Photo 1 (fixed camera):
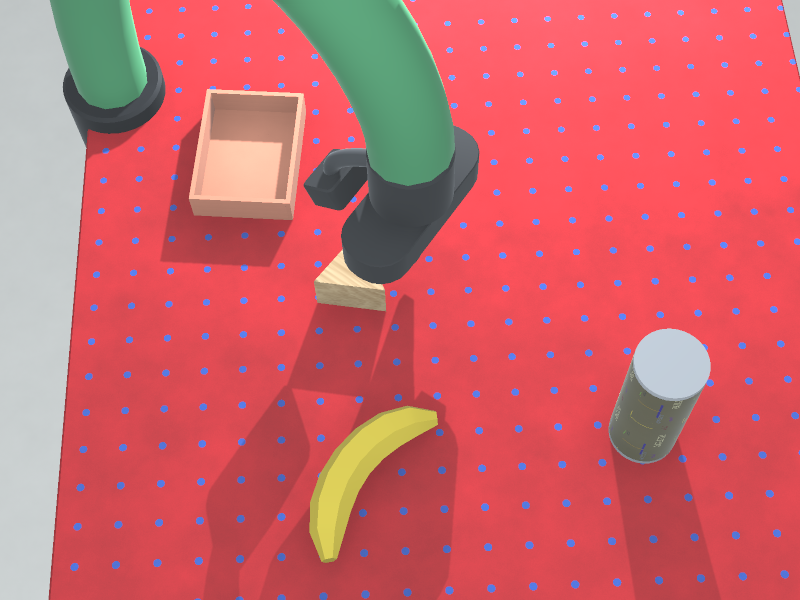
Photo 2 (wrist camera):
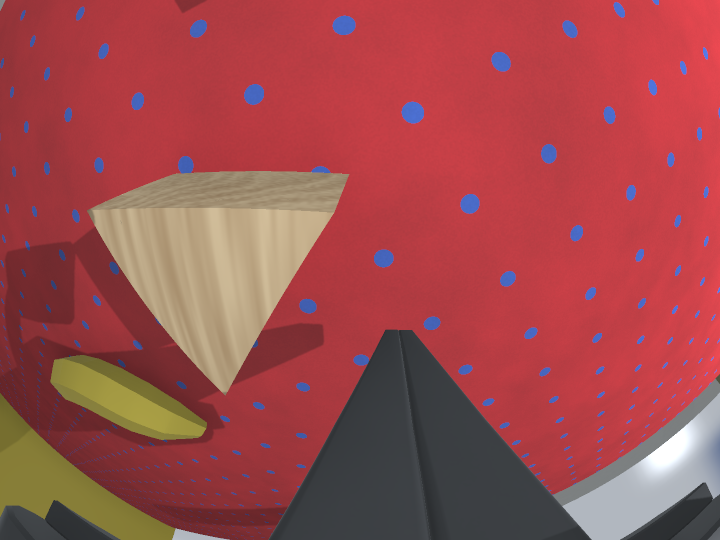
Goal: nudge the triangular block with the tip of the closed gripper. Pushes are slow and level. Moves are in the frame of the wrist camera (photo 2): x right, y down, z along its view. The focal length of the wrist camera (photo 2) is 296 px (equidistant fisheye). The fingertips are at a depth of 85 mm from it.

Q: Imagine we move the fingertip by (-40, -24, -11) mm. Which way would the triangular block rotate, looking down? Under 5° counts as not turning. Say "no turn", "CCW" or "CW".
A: no turn

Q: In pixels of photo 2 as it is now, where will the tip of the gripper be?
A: (248, 257)

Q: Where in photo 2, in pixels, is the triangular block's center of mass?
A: (229, 250)

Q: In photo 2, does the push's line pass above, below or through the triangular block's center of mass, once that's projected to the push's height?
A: Through it

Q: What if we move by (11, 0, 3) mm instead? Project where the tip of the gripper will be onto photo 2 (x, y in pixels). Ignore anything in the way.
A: (430, 336)

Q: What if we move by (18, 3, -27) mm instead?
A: (491, 375)
